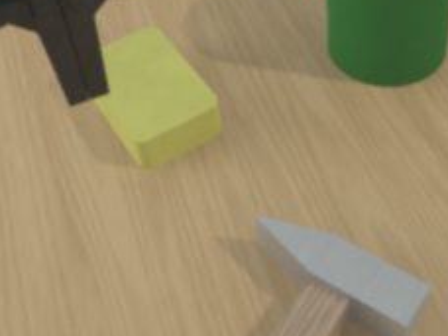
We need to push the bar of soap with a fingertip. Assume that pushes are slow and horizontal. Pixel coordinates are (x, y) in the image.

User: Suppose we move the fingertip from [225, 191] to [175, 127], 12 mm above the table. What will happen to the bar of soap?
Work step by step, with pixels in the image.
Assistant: In the image, it goes mostly up.
The center of mass is at [149, 94].
The push's line passes through the center of mass.
Pushing up, through the center of mass, slides it with almost no turn.
Answer: It slides along with almost no turn.
